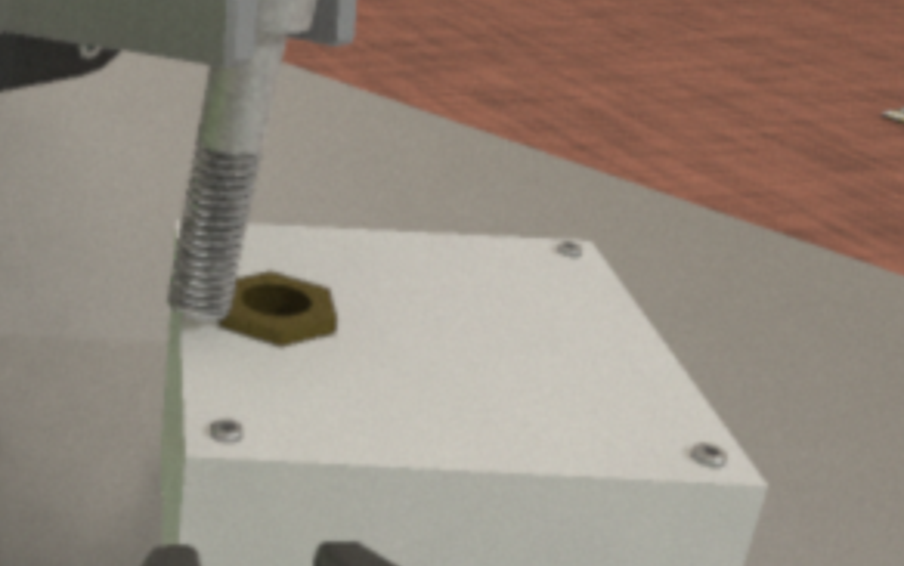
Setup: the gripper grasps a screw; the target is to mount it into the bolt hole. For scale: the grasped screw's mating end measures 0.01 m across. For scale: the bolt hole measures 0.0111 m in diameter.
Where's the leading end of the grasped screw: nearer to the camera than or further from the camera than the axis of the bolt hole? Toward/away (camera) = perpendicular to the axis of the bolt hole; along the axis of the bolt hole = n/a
Nearer

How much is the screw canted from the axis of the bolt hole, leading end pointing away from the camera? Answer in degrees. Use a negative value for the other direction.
-1

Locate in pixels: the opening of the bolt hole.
(276, 299)

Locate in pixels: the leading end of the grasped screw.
(197, 306)

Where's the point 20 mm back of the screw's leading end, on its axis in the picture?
(221, 184)

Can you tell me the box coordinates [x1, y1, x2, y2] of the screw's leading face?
[166, 291, 228, 321]

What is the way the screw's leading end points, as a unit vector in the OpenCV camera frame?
[-0.15, 0.90, 0.41]

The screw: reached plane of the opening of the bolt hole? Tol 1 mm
Yes

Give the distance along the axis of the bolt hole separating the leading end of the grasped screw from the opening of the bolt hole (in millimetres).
0.6

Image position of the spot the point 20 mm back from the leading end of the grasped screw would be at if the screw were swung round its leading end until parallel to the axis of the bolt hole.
(207, 183)

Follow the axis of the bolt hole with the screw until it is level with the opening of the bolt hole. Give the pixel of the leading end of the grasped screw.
(197, 309)
